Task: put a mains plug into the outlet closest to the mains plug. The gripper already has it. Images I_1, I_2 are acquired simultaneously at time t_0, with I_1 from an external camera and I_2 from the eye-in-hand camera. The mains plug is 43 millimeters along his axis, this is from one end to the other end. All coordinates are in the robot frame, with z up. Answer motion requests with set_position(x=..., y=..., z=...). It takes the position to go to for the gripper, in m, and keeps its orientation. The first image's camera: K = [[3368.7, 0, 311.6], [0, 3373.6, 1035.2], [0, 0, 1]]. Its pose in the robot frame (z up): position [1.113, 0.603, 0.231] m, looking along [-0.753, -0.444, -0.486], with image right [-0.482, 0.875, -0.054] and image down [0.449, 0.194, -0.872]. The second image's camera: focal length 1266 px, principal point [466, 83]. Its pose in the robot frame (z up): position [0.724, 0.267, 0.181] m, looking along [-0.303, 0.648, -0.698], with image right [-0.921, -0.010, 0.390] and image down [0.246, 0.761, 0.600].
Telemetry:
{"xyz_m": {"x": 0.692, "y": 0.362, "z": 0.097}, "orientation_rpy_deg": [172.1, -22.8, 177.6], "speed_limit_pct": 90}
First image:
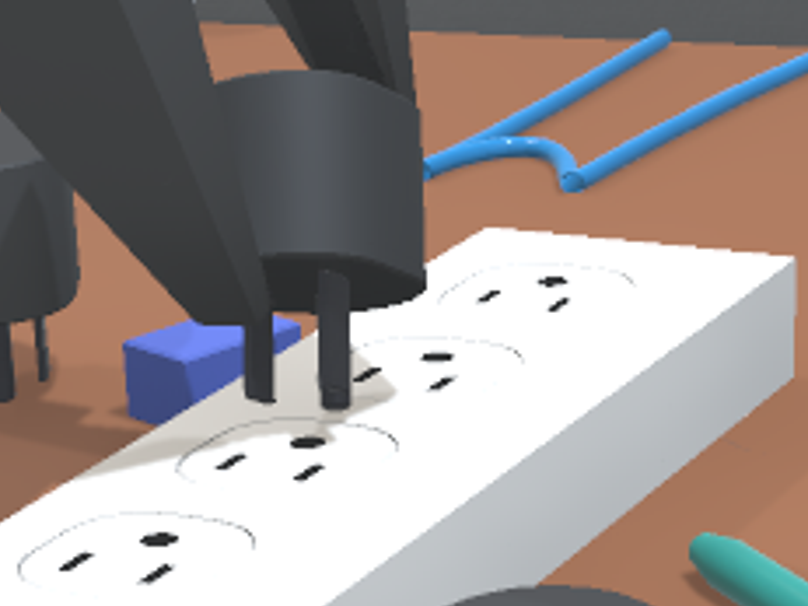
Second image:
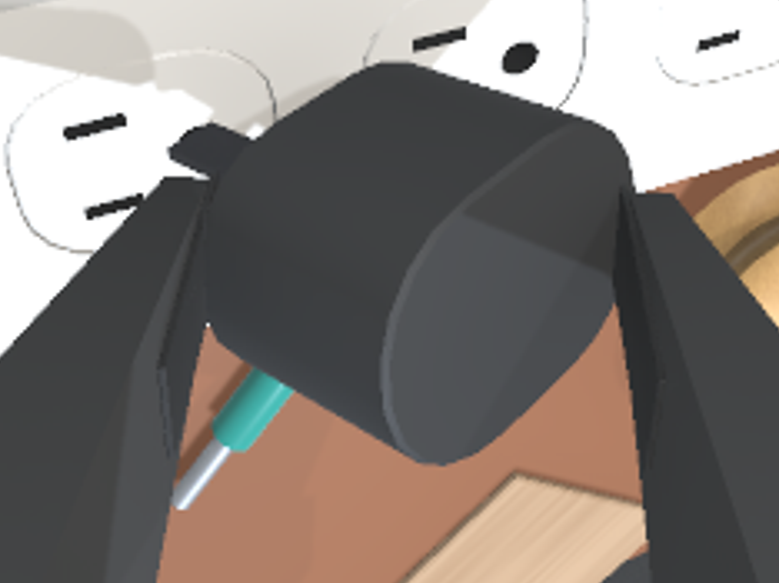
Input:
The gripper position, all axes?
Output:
{"x": 0.692, "y": 0.362, "z": 0.097}
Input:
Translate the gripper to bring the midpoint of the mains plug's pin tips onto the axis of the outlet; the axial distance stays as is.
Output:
set_position(x=0.701, y=0.362, z=0.097)
